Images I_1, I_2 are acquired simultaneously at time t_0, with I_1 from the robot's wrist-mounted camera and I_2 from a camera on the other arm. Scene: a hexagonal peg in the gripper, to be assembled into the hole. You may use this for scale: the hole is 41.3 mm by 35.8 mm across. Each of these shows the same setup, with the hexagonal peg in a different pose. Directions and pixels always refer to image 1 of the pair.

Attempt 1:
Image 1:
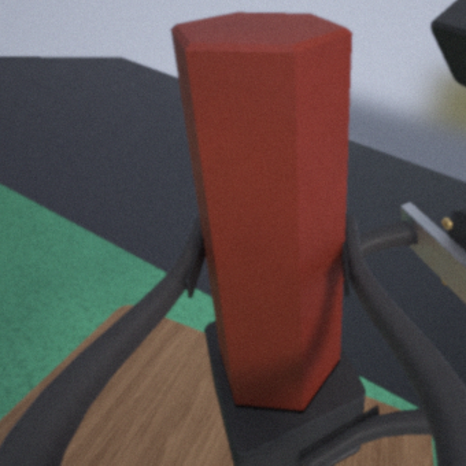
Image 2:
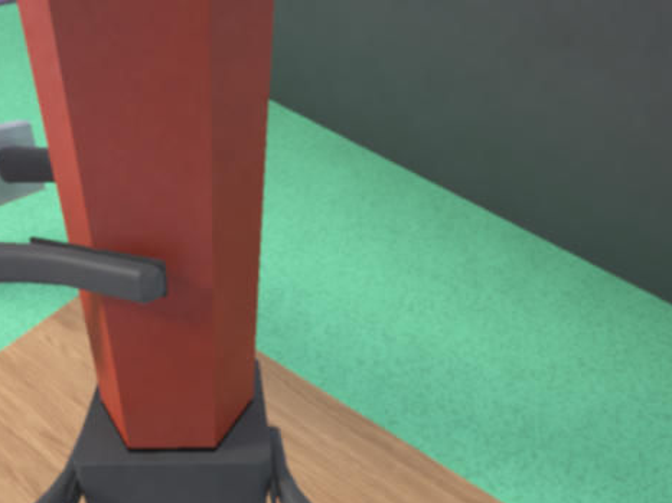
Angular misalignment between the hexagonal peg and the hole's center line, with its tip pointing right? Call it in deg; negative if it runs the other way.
0

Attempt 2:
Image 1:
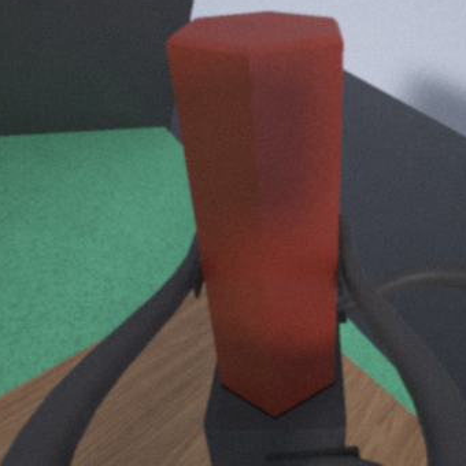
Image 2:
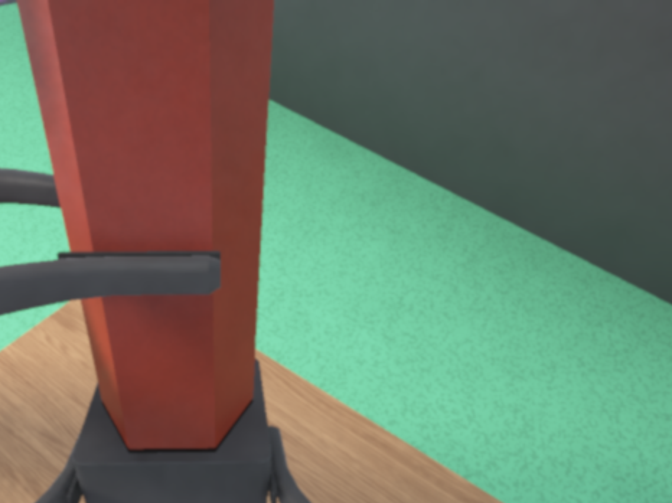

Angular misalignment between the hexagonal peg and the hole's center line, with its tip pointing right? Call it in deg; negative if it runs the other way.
0

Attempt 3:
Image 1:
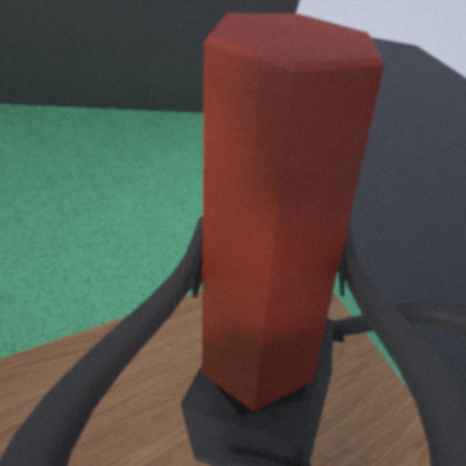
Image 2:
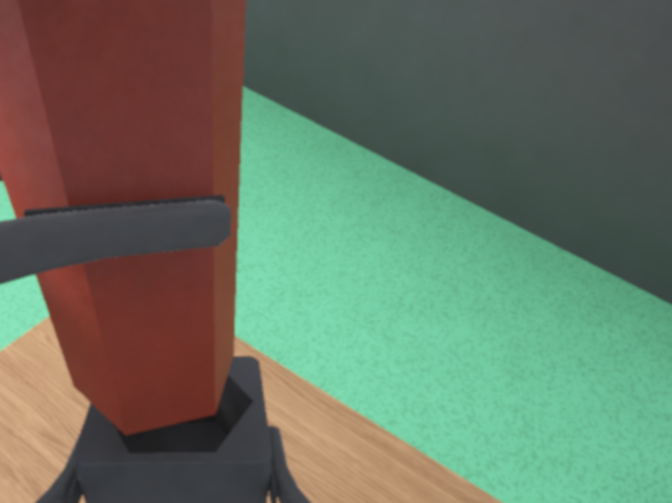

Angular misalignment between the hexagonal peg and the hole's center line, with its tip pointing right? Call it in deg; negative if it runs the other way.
-7
